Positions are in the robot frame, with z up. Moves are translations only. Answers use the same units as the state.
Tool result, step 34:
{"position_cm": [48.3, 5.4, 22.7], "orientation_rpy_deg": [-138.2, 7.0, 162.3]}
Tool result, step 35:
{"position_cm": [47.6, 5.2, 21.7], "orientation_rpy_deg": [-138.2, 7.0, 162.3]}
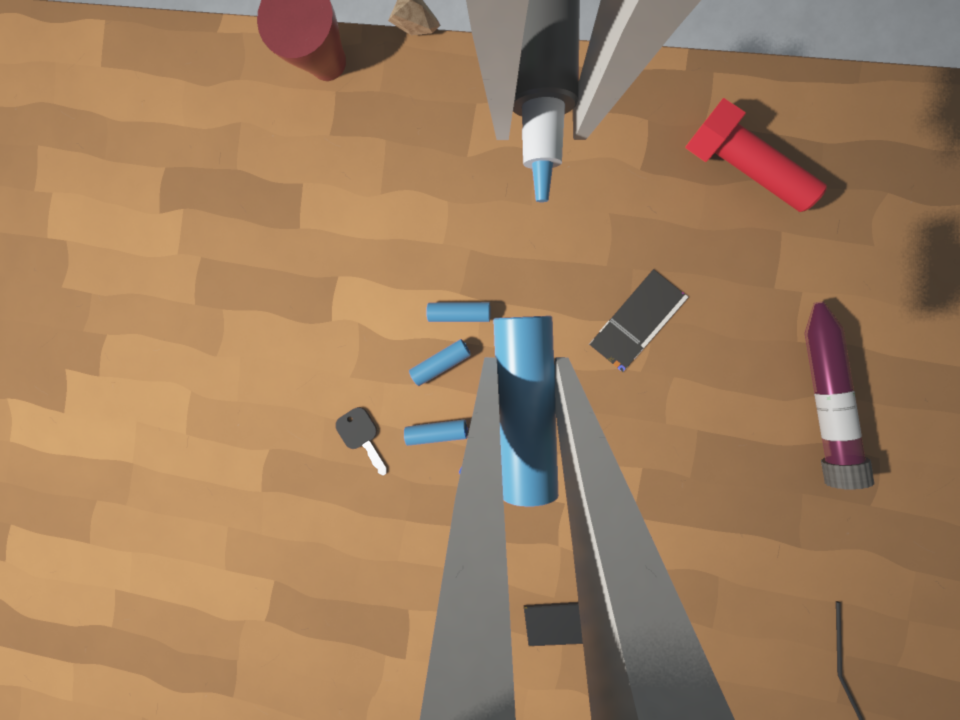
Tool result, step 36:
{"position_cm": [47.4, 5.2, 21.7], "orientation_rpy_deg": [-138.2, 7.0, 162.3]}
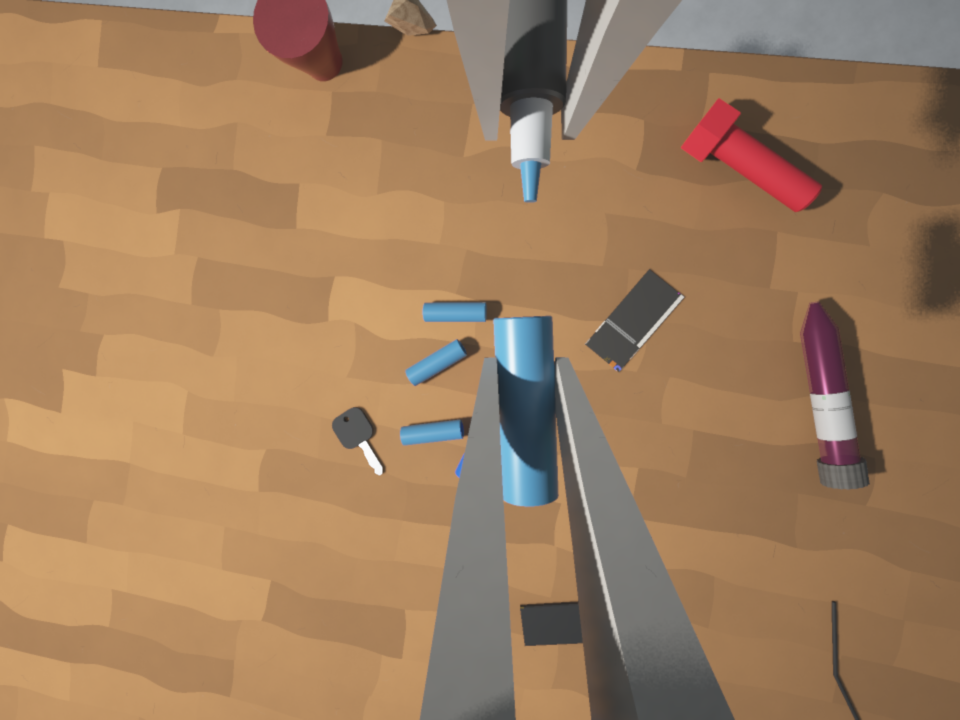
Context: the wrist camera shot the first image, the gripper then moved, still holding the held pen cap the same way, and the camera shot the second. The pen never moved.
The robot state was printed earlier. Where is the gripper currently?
[47.4, 5.2, 21.7]
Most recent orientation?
[-138.2, 7.0, 162.3]
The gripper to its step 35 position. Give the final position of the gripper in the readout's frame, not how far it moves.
[47.6, 5.2, 21.7]
